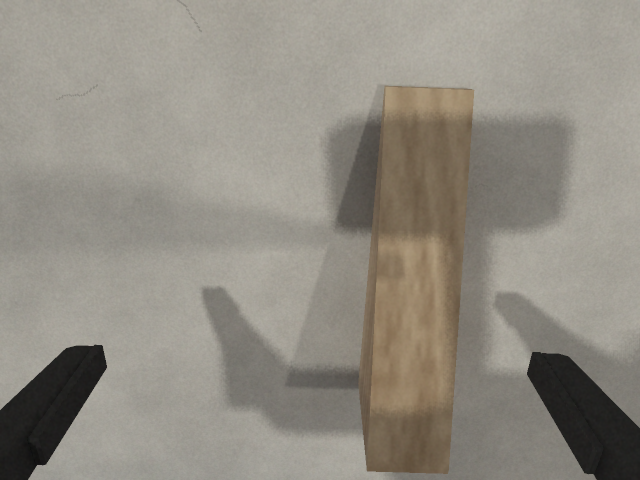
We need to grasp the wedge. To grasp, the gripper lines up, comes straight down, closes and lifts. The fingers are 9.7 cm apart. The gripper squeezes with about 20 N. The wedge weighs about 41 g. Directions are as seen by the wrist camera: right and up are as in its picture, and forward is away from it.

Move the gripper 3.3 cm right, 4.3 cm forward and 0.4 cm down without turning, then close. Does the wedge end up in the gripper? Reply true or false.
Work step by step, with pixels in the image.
Open fingertips: [270, 334] and [571, 339]
Their height above the table: 2.5 cm
Way in: clear.
The fingers overlap it by 0.4 cm from their tips.
Width at the pads: 2.5 cm
Once gripped, the pads press on it head-on.
Weight: about 41 g
Center of mass: [407, 319], 0.1 cm horizontally from the middle of where it's gripped
The pads can hold that.
Answer: true

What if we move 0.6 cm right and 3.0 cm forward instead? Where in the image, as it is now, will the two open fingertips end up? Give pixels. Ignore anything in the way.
[172, 331] and [503, 337]

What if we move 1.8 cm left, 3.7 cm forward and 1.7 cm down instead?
[103, 379] and [418, 384]

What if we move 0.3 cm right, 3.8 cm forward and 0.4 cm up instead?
[172, 311] and [485, 316]
